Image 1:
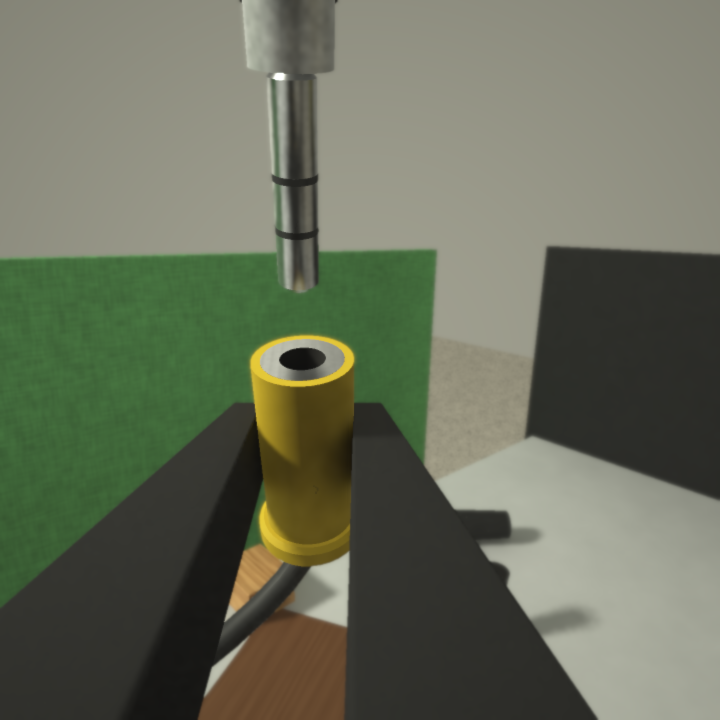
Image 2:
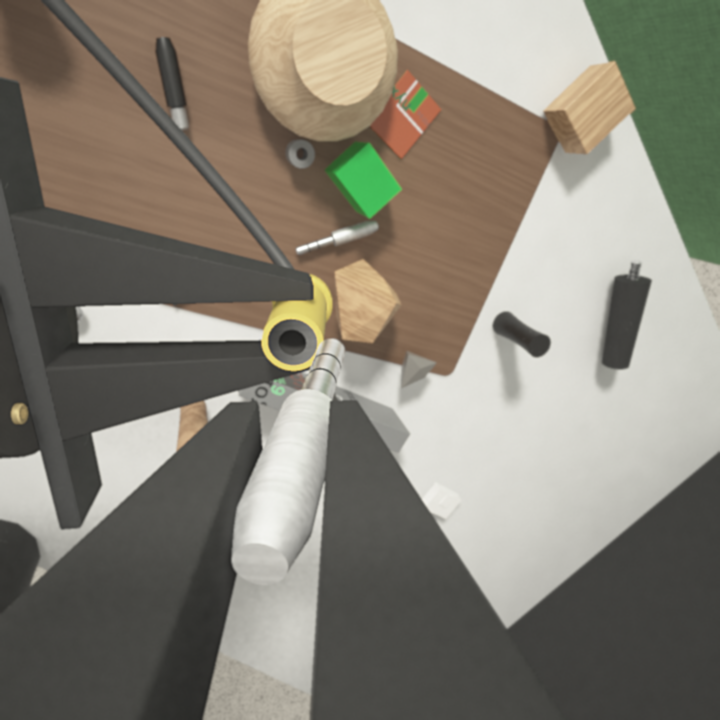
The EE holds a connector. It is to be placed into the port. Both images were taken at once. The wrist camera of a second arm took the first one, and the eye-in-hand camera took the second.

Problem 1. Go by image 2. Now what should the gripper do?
Swing the connector's tail end 6° right and 3° toward the camera, pivoting on its leading end. Shift the connector 9.7 mm left and 2.8 mm away from the camera. Then slide it straight in.
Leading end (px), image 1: x=298, y=286
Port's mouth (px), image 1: x=302, y=358
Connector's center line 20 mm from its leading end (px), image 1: x=294, y=153
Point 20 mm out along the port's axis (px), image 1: x=295, y=223
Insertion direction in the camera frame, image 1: [-0.01, 0.86, 0.50]
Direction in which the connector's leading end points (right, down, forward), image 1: [-0.04, 0.80, 0.60]
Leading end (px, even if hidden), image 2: x=331, y=349
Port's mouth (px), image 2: x=292, y=342
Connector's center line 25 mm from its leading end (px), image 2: x=314, y=401
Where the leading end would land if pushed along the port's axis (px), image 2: x=332, y=338
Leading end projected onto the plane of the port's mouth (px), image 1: x=301, y=328
